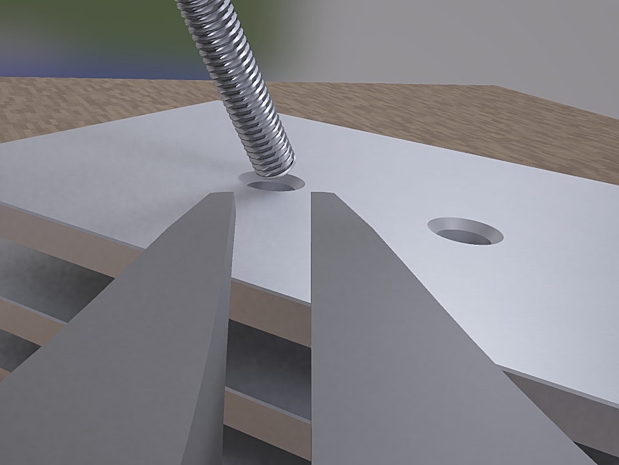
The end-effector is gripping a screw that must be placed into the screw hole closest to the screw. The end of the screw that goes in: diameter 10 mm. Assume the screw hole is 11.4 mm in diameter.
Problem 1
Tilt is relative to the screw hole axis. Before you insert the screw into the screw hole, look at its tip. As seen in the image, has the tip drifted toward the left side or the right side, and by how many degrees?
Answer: The right side, 23 degrees
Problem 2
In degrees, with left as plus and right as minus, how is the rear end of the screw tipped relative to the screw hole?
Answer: +23°
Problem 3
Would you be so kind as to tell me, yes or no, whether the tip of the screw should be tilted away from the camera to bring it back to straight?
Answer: No
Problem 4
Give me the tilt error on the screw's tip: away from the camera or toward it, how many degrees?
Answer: Away from the camera, 24°
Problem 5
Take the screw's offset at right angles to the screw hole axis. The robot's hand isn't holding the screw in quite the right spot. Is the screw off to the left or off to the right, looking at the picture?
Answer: It's off to the right.
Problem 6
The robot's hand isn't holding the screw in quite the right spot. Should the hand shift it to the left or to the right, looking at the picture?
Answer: It should shift it to the left.
